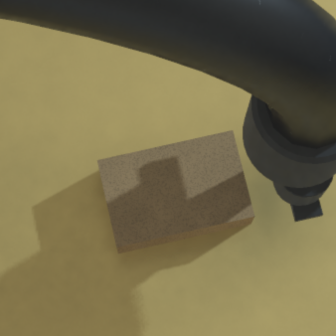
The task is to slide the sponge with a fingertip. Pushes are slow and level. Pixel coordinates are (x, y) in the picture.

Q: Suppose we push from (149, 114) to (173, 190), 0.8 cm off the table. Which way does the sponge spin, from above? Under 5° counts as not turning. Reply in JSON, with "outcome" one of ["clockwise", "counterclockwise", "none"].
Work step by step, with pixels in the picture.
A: In the picture, it goes mostly down.
The center of mass is at (175, 192).
The push's line passes through the center of mass.
Pushing down, through the center of mass, slides it with almost no turn.
Answer: {"outcome": "none"}
